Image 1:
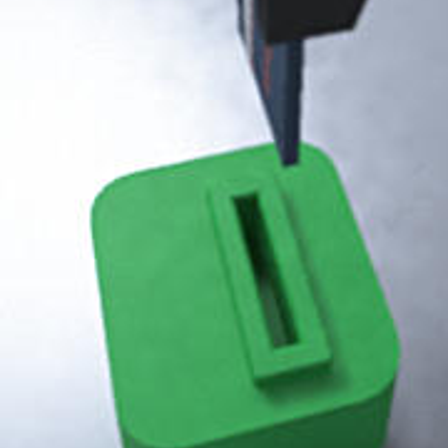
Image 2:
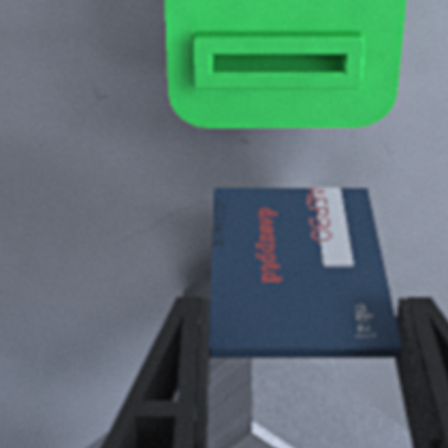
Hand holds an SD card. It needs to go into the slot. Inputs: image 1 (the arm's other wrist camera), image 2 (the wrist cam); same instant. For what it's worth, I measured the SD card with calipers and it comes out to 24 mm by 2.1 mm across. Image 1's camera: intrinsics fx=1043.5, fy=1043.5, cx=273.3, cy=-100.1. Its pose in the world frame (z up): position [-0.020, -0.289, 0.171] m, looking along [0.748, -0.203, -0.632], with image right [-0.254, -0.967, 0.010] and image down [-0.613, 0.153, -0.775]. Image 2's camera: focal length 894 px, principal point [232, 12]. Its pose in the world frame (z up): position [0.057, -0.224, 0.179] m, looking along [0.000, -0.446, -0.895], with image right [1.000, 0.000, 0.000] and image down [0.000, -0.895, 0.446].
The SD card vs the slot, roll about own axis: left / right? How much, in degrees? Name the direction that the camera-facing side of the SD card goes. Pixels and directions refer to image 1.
0°
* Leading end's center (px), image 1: [266, 93]
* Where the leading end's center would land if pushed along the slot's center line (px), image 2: [278, 64]
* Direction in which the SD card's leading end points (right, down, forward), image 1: [-0.01, 0.78, 0.63]
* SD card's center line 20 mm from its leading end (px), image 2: [299, 284]
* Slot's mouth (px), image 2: [278, 64]
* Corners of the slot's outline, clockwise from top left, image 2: [212, 55], [344, 55], [343, 73], [212, 73]
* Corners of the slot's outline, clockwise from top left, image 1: [233, 199], [258, 193], [301, 341], [274, 348]
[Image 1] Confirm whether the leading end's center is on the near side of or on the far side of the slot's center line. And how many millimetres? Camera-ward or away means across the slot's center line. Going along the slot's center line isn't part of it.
0.1 mm to the far side
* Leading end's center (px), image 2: [290, 192]
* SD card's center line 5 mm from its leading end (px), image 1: [266, 67]
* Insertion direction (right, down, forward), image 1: [-0.01, 0.77, 0.63]
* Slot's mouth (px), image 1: [265, 266]
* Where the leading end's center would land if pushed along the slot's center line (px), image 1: [264, 265]
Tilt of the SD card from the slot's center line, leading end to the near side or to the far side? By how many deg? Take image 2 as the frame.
0°
